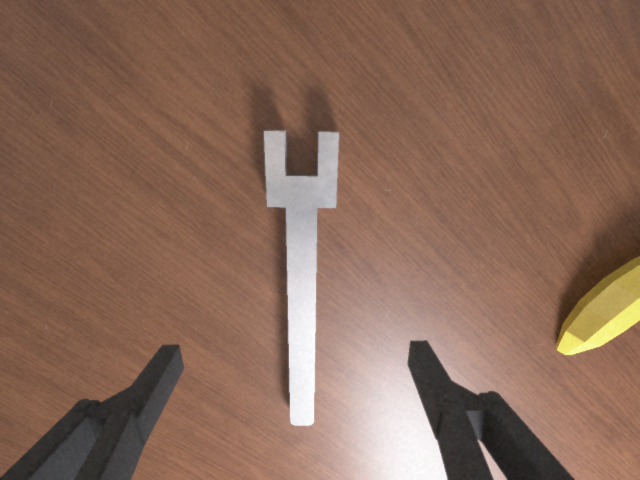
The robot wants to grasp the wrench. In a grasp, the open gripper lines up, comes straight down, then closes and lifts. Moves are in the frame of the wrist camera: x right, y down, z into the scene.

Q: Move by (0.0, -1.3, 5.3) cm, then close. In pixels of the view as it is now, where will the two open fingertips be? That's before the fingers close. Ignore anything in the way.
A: (217, 305) and (385, 302)

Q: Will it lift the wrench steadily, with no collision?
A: No.

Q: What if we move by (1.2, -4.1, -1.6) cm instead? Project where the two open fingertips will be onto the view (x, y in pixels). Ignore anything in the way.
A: (195, 270) and (448, 266)

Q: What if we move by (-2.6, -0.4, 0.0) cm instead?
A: (124, 347) and (351, 343)

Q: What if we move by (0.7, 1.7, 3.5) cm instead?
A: (220, 364) and (404, 360)

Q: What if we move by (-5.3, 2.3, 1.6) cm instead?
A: (92, 390) and (297, 387)

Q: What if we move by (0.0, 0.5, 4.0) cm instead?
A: (210, 341) and (390, 338)

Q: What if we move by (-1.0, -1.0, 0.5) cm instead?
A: (165, 331) and (385, 328)

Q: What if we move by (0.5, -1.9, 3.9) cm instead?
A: (218, 300) and (398, 298)

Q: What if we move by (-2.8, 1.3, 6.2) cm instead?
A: (179, 343) and (339, 340)
